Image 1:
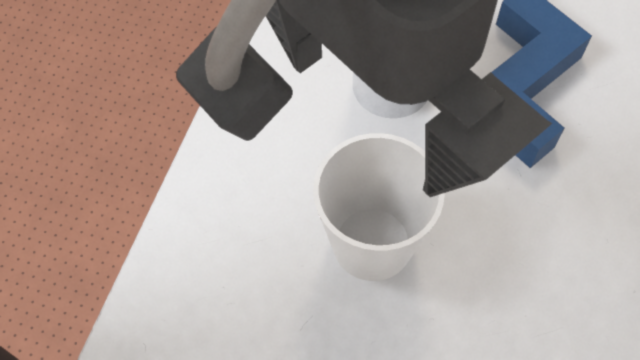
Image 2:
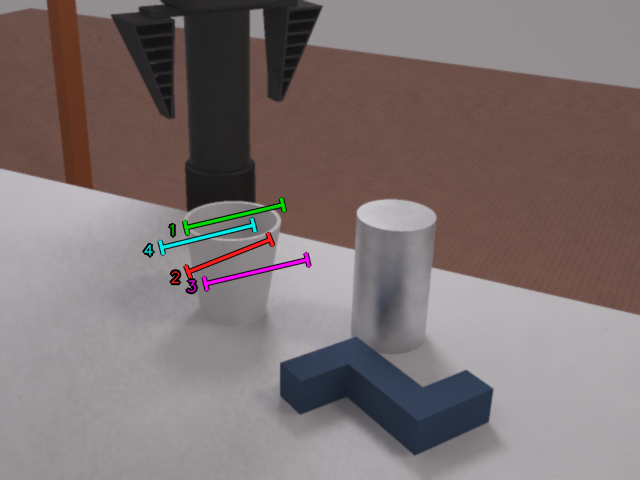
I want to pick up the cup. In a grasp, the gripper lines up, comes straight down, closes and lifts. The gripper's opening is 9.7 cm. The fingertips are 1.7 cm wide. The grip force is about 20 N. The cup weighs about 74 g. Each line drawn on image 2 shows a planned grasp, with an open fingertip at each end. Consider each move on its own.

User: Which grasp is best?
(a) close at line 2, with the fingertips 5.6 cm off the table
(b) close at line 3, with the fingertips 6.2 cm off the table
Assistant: (a)
